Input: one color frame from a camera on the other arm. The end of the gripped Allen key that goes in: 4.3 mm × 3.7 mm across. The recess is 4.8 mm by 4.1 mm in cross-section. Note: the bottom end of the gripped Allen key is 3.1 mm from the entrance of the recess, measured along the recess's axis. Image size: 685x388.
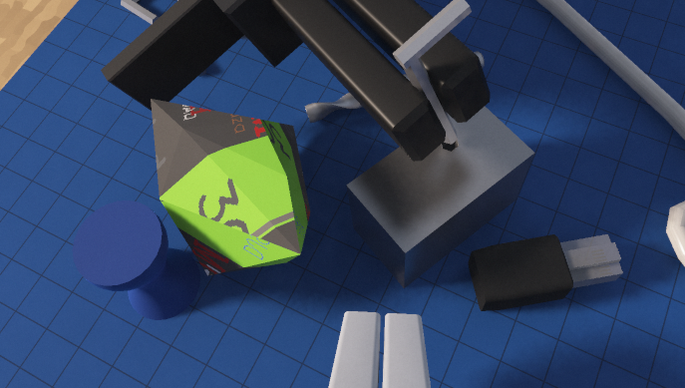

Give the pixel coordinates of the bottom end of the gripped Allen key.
[450, 137]

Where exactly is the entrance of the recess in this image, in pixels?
[449, 143]

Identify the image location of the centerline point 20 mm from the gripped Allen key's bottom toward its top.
[433, 105]

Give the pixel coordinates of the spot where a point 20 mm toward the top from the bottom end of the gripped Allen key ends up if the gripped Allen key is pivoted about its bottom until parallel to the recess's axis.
[456, 95]

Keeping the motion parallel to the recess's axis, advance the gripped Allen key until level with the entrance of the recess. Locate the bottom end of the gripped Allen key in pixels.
[449, 143]

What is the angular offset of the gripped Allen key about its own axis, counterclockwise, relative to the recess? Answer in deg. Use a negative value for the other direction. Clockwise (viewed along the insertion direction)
-1.9

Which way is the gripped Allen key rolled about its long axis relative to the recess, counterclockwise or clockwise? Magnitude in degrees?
clockwise, 1.9 degrees

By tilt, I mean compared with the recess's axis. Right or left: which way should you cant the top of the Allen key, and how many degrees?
Right, 14.6 degrees

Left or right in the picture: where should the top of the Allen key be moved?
Right

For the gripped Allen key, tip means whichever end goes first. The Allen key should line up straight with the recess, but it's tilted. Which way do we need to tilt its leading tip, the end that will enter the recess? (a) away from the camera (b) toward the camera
b
